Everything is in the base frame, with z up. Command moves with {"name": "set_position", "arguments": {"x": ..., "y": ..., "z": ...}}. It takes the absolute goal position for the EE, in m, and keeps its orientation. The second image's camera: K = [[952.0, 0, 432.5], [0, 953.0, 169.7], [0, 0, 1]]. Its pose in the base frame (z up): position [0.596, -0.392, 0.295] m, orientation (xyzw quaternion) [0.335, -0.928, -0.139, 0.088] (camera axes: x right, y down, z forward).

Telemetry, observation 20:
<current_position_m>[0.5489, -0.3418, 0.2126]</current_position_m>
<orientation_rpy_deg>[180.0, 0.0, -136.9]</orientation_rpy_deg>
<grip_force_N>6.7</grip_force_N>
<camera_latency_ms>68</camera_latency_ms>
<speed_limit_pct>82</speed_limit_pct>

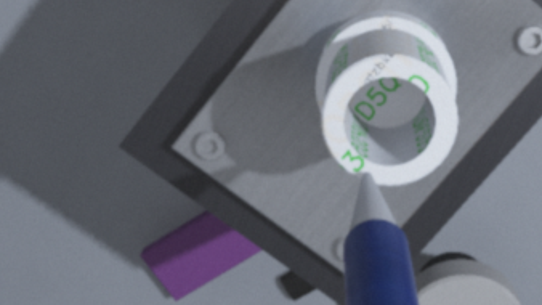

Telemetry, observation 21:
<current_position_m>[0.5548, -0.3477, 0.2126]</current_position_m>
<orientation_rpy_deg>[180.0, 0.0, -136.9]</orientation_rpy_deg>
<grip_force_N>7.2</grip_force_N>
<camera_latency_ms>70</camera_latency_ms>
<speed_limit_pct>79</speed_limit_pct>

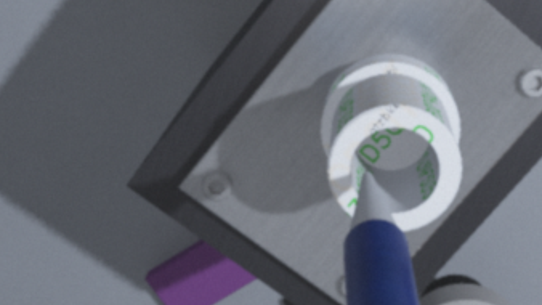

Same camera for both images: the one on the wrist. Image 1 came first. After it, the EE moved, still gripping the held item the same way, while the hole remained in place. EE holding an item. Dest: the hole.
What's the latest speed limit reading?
79%

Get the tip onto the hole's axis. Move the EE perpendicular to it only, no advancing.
{"name": "set_position", "arguments": {"x": 0.5515, "y": -0.3509, "z": 0.2126}}

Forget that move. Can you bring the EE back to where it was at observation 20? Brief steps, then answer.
Now at [0.5548, -0.3477, 0.2126]
Move by [-0.0059, 0.0059, 0.0000]
x: 0.5548 - 0.0059 = 0.5489
y: -0.3477 + 0.0059 = -0.3418
z: 0.2126 + 0.0000 = 0.2126
Final answer: {"name": "set_position", "arguments": {"x": 0.5489, "y": -0.3418, "z": 0.2126}}
